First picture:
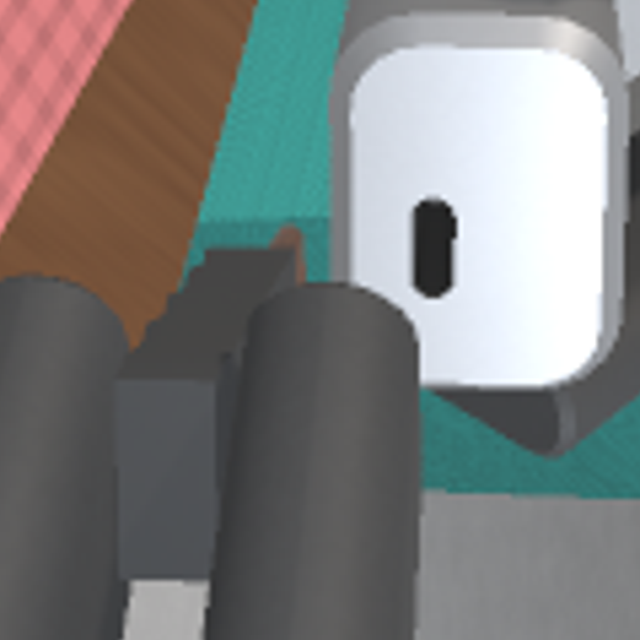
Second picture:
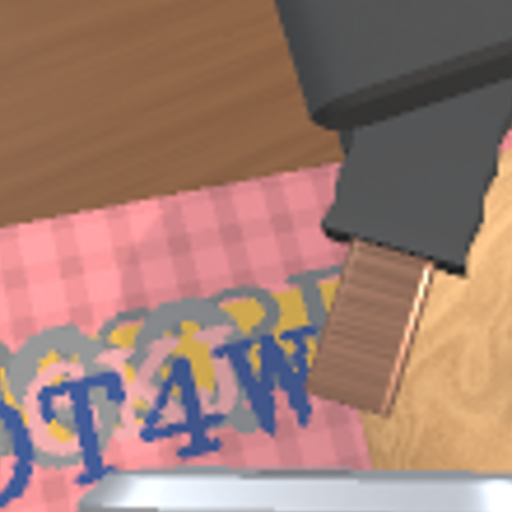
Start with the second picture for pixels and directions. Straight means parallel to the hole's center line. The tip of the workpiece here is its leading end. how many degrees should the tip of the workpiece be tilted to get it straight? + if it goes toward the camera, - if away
-3°

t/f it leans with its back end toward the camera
false

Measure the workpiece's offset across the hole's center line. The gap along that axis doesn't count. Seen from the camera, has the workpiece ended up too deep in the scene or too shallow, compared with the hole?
Too deep

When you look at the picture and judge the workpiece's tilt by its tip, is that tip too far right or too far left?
The tip is too far left.

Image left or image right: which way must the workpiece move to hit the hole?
Image left
